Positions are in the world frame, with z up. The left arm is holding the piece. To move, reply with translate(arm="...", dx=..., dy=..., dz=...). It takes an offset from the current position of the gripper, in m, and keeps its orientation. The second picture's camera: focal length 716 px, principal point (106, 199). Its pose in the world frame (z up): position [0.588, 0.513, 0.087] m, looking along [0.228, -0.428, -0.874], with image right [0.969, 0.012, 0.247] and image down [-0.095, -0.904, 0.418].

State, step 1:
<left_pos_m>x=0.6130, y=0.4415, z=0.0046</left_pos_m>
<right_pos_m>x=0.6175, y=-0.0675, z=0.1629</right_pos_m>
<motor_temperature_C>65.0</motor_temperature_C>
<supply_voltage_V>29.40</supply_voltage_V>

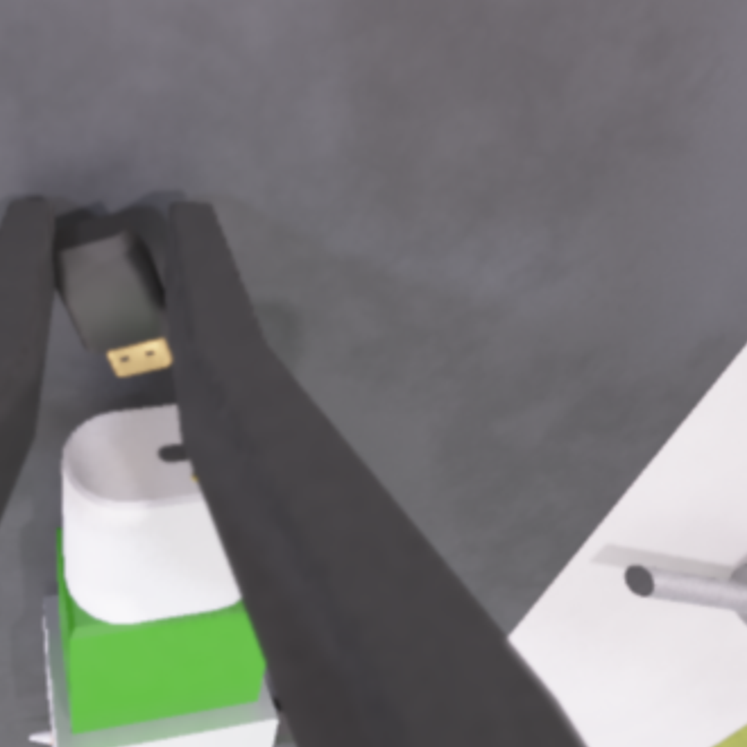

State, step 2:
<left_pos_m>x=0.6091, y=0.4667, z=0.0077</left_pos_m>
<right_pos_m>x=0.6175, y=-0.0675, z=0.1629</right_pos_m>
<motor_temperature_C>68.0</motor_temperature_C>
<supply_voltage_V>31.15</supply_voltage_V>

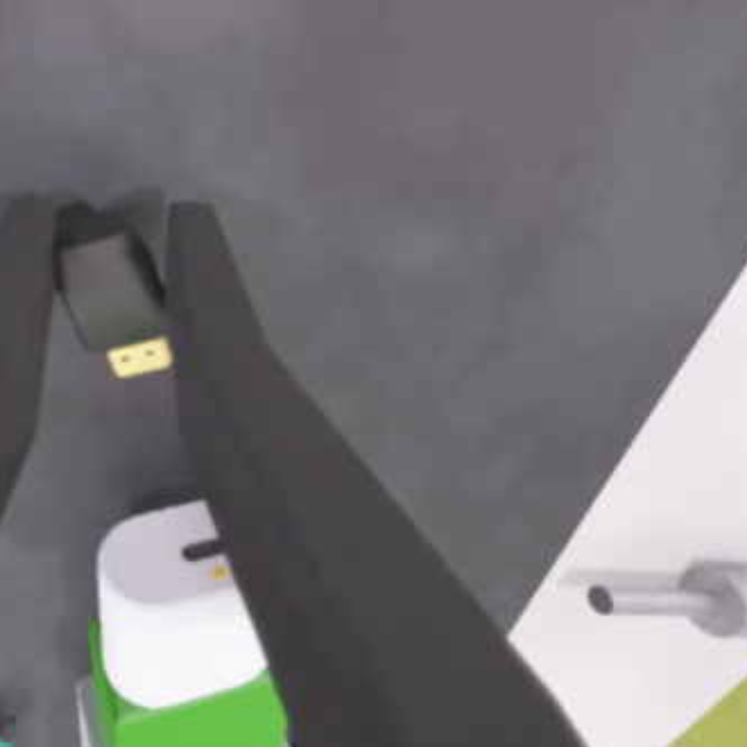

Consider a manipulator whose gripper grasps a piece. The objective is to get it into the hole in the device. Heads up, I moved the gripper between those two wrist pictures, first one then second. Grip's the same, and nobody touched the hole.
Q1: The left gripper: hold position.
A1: translate(arm="left", dx=0.0000, dy=0.0000, dz=0.0000)
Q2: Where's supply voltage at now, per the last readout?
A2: 31.15 V
